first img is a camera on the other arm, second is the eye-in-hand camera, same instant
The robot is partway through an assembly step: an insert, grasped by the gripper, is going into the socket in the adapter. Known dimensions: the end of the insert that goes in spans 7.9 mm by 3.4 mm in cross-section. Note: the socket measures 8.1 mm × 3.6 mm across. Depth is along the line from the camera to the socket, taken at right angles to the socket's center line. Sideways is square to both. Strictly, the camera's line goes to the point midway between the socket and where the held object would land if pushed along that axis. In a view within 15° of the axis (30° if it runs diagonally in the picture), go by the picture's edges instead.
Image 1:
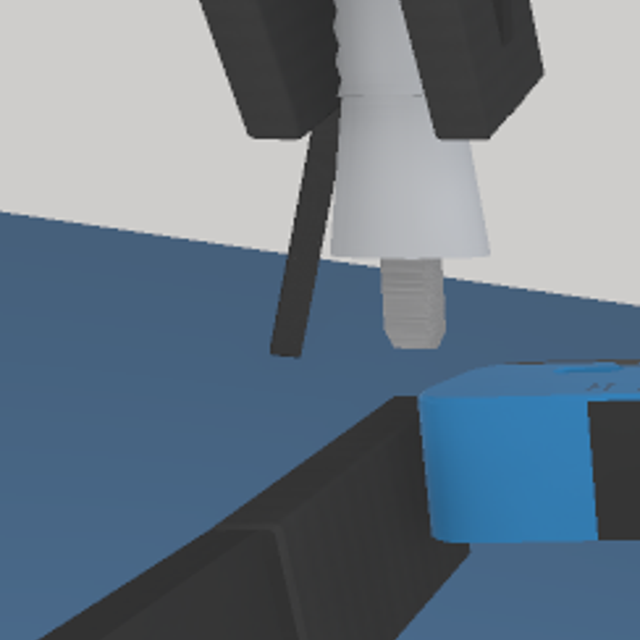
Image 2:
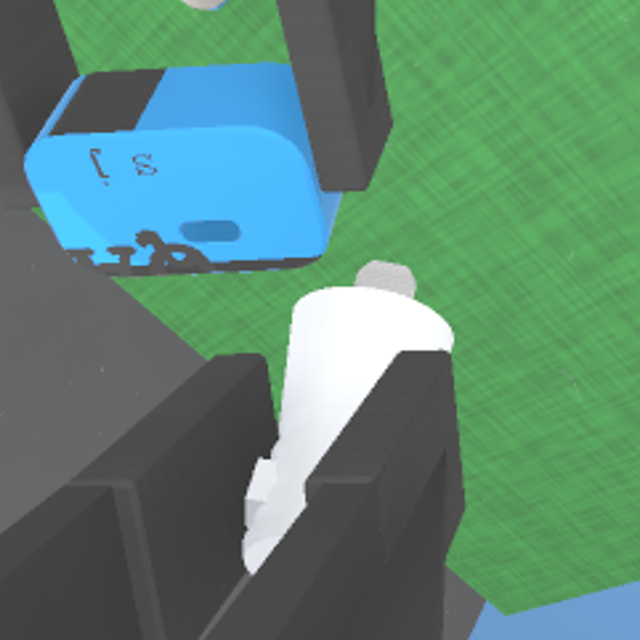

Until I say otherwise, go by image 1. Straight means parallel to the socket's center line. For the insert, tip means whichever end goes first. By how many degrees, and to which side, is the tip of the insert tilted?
2° to the left
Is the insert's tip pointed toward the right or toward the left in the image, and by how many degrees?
Toward the left, 2°
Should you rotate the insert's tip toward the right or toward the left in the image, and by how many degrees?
Toward the right, 2°
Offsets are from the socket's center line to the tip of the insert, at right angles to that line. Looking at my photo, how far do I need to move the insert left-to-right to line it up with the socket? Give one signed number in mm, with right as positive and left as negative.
+19 mm
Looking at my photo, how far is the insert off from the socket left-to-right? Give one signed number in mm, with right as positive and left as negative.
-19 mm
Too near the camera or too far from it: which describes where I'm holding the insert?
Too far from it.
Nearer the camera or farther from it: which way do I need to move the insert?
Nearer the camera.
